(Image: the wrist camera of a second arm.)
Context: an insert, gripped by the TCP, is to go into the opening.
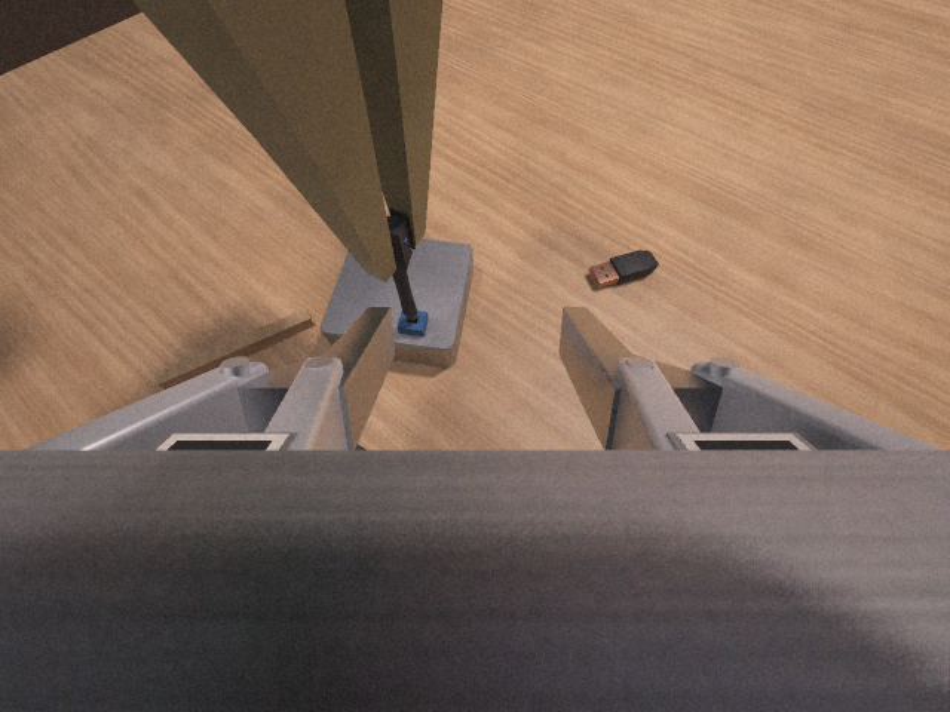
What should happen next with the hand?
It's lined up and straight, so guide it straight in.

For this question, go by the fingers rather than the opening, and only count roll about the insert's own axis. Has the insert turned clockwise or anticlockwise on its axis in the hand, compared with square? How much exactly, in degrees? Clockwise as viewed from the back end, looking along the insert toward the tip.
Unclear from this view: somewhere between 16.0° clockwise and 27.0° anticlockwise. A closer look or another angle would help.

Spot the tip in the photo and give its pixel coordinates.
[411, 317]

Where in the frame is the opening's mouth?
[412, 319]

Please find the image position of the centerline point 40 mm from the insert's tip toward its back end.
[396, 261]

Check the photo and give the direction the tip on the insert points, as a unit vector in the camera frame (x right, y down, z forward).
[0.01, 0.46, 0.89]

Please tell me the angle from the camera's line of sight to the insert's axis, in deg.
31.8°

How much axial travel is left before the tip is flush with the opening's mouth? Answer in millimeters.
2.0 mm

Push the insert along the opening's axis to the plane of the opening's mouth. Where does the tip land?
[412, 319]
